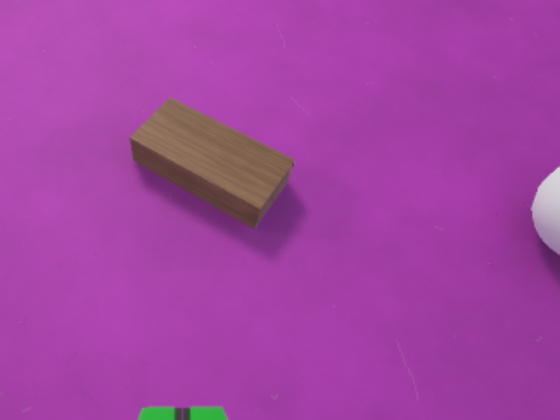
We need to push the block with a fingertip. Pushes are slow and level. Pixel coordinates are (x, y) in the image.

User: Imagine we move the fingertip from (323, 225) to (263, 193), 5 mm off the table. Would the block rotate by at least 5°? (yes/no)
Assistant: no

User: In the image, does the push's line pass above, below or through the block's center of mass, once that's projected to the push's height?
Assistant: Through it

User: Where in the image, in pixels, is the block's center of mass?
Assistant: (210, 160)

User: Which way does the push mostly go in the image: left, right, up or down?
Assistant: left
